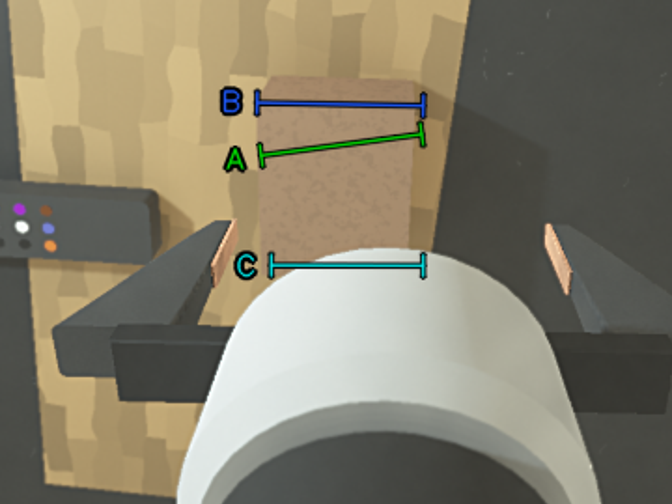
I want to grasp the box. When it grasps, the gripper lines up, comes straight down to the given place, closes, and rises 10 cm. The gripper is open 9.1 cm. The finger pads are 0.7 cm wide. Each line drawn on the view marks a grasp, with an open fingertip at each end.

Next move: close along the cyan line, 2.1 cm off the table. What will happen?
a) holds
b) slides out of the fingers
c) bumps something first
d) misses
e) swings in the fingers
d
